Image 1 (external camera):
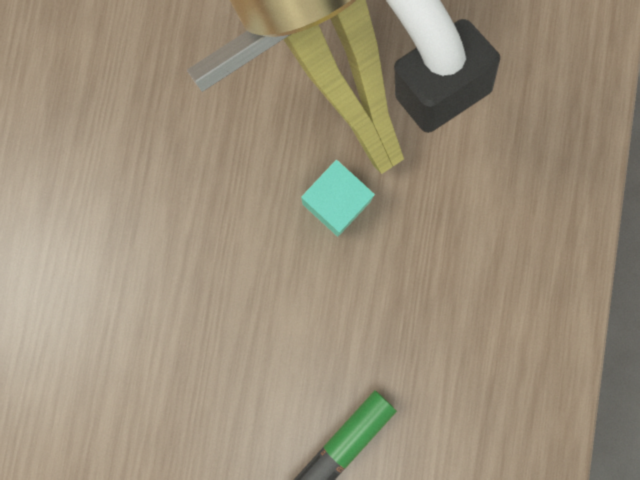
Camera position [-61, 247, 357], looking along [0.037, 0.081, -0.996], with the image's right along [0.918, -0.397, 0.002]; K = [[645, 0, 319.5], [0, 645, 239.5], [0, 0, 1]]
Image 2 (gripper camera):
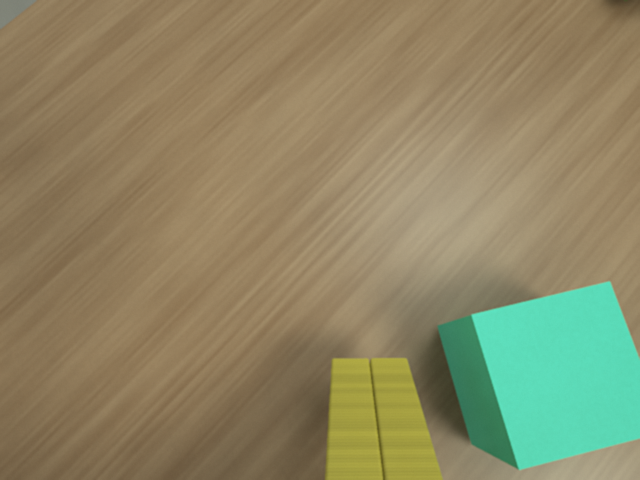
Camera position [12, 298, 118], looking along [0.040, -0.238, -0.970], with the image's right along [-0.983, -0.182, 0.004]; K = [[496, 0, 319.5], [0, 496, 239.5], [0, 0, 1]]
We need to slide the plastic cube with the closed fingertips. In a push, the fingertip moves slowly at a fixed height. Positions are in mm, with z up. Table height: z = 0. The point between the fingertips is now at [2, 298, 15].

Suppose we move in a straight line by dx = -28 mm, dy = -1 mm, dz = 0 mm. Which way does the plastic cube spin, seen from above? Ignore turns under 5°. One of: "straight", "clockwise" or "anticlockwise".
anticlockwise

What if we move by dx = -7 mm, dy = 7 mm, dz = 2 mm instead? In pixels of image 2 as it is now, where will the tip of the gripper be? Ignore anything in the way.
[400, 421]

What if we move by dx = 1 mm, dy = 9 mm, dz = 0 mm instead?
[354, 423]

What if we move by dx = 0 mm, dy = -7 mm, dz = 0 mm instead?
[374, 338]

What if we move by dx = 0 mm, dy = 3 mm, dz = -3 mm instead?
[364, 390]
